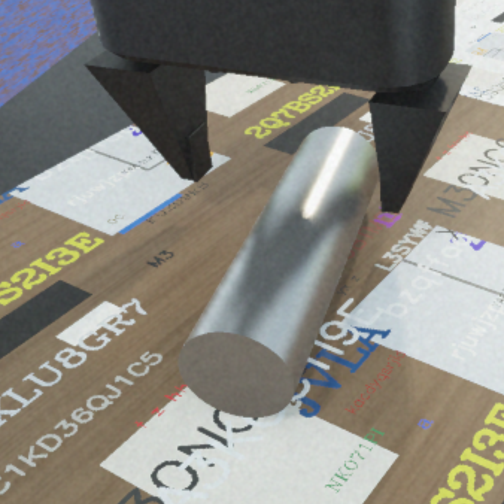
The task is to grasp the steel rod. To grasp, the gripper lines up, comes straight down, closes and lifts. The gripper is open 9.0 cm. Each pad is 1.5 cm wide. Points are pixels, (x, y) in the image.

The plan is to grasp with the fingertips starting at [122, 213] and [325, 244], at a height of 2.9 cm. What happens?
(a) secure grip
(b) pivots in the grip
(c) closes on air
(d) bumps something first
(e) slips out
d
